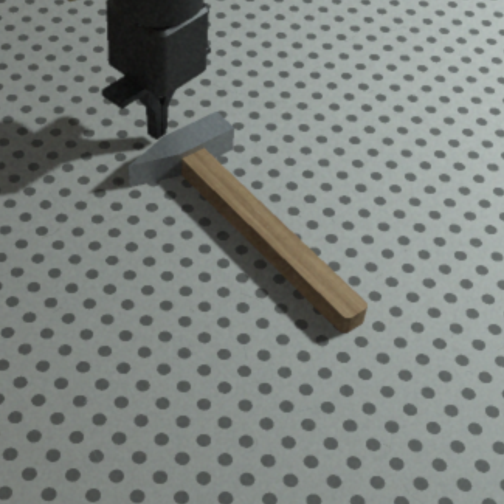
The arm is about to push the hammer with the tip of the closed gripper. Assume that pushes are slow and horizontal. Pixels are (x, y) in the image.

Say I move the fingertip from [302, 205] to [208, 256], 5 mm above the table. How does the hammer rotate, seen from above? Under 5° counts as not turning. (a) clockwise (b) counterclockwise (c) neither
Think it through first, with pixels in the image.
In the image, it goes mostly left.
The center of mass is at [196, 158]. Projected to the push's height, it's at [196, 164].
The push's line passes below the center of mass.
Pushing left, below the center of mass, turns it clockwise.
Answer: a
